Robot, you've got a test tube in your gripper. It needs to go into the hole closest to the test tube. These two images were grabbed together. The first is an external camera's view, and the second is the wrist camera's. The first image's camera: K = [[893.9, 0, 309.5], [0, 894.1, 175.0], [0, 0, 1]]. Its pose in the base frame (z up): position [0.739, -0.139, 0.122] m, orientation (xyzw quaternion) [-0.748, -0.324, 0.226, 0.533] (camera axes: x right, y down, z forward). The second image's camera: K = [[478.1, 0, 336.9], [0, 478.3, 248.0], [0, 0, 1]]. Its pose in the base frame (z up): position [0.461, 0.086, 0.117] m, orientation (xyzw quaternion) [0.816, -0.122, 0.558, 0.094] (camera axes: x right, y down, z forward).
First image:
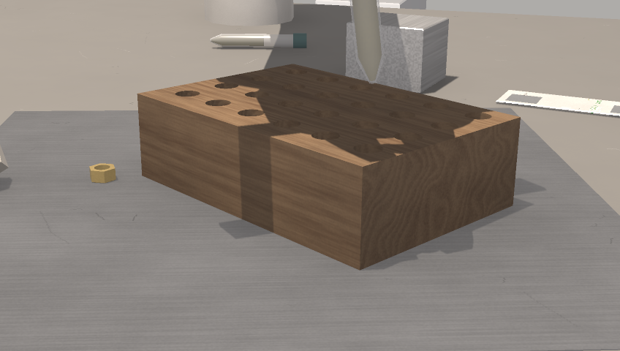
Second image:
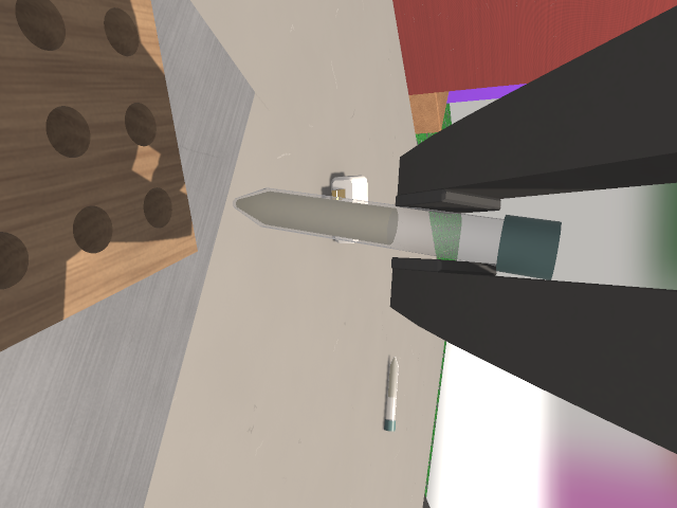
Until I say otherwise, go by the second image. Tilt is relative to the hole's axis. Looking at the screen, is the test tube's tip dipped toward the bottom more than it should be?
No
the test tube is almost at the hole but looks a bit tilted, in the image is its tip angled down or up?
its tip is angled up.
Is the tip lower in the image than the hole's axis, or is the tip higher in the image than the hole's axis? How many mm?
Higher, 0.8 mm
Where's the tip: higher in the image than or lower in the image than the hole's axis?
Higher
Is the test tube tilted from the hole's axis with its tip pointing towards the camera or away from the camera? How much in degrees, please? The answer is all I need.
Away, 1°
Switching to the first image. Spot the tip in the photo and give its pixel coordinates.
x=372, y=82
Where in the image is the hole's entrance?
x=368, y=148
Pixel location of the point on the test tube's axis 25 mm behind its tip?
x=364, y=4
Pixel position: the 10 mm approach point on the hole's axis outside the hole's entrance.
x=369, y=118
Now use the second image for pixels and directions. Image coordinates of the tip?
x=235, y=203
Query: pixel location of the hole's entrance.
x=158, y=207
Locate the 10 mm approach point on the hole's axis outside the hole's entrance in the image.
x=192, y=207
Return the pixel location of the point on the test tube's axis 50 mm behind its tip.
x=457, y=236
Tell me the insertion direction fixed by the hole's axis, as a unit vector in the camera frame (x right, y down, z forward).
[-0.93, -0.02, 0.36]
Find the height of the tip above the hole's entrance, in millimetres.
21.8 mm
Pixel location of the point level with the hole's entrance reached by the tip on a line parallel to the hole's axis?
x=158, y=204
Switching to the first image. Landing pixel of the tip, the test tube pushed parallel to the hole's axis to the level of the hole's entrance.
x=370, y=148
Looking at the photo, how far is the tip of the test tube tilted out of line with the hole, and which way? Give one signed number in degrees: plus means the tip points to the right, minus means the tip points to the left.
7°
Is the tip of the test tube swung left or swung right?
It's swung right.
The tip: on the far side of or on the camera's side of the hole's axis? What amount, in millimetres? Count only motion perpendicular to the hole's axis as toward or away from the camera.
Far side, 0.3 mm
